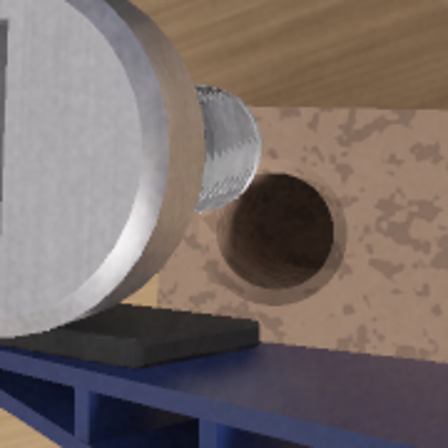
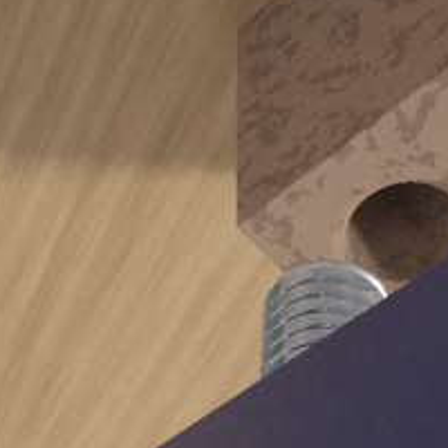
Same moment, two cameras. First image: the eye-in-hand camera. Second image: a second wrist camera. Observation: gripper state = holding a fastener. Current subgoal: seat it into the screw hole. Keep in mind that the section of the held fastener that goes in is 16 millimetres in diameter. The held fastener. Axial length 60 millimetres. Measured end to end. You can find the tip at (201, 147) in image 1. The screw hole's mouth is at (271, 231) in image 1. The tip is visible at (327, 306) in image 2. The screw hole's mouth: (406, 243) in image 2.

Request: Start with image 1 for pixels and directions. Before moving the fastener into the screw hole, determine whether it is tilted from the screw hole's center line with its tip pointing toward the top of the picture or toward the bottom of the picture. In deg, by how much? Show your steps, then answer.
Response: Tip at (201, 147)
50 mm back along its center line: (32, 149)
If it were straight, that would be at (67, 146)
The difference has a component of 2.1 px toward the bottom of the picture
At about 11.55 px/mm, that's 2.1 / 11.55 = 0.2 mm
Its tail end leans asin(0.2 / 50) = 0° that way
Answer: 0°

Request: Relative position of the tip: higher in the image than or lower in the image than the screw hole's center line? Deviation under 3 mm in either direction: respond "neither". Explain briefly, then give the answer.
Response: Tip at (201, 147), screw hole at (271, 231)
Gap along the axis ≈ 18.5 mm
Pushed straight in, it lands at (231, 147)
Its miss has a component of 83.5 px toward the top of the picture
Scale that way ≈ 7.25 px/mm
Offset = 83.5 / 7.25 = 11.5 mm
Answer: Higher

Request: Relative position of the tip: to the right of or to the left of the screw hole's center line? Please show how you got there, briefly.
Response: Tip at (201, 147), screw hole at (271, 231)
Gap along the axis ≈ 18.5 mm
Pushed straight in, it lands at (231, 147)
Its miss has a component of 39.4 px left
Scale that way ≈ 7.25 px/mm
Offset = 39.4 / 7.25 = 5.4 mm
Answer: Left

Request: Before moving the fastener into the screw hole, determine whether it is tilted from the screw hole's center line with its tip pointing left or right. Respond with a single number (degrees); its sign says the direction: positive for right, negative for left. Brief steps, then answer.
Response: Tip at (201, 147)
50 mm back along its center line: (32, 149)
If it were straight, that would be at (67, 146)
The difference has a component of 35.3 px left
At about 10.84 px/mm, that's 35.3 / 10.84 = 3.3 mm
Its tail end leans asin(3.3 / 50) = 4° that way, so its tip points right
Answer: 4
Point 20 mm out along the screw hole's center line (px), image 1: (242, 242)
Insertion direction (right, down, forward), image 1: [0.37, 0.00, 0.93]
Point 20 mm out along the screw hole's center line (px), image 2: (419, 344)
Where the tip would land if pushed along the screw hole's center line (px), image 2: (321, 213)

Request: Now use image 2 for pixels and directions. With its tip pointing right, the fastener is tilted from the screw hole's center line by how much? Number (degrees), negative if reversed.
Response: 3
